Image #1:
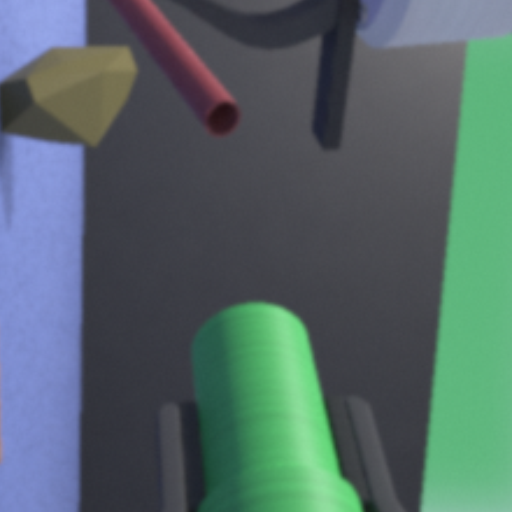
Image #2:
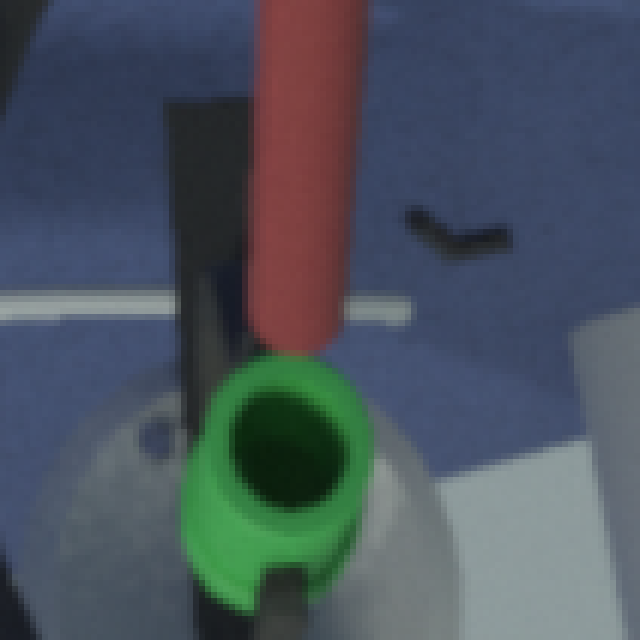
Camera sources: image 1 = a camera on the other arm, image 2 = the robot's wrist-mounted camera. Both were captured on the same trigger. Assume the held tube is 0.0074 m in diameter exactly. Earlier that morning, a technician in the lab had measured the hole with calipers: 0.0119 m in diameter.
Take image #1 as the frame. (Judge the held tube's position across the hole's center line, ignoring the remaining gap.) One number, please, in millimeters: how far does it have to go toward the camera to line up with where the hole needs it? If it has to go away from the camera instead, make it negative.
-3.1 mm

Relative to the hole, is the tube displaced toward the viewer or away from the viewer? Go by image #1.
Toward the viewer

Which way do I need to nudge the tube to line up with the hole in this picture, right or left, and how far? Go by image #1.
Left, 2.1 mm

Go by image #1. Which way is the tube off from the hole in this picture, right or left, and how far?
Right, 2.1 mm

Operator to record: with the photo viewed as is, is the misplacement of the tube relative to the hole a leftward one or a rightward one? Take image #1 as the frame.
Rightward

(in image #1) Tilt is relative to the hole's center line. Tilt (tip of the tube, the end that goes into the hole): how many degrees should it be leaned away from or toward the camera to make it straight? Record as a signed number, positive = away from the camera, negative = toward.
-3°

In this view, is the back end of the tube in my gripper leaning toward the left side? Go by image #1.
Yes

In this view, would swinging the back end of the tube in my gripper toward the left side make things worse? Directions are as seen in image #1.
Yes
